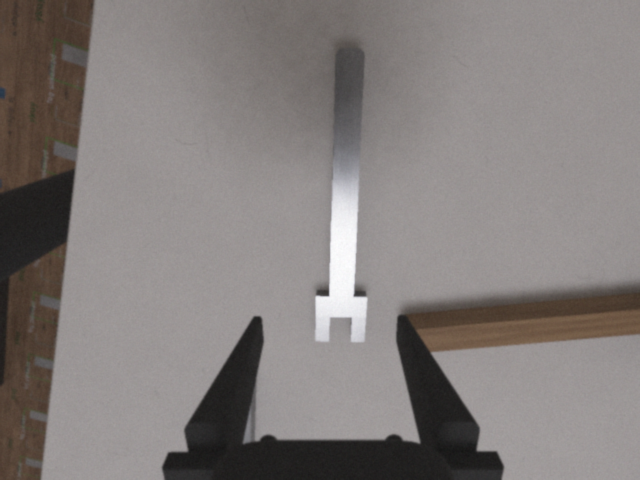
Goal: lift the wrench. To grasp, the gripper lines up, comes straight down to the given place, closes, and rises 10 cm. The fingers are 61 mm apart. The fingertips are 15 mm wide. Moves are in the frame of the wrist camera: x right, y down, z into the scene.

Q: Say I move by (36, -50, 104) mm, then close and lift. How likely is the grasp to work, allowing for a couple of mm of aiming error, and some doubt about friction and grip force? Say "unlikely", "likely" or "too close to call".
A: too close to call
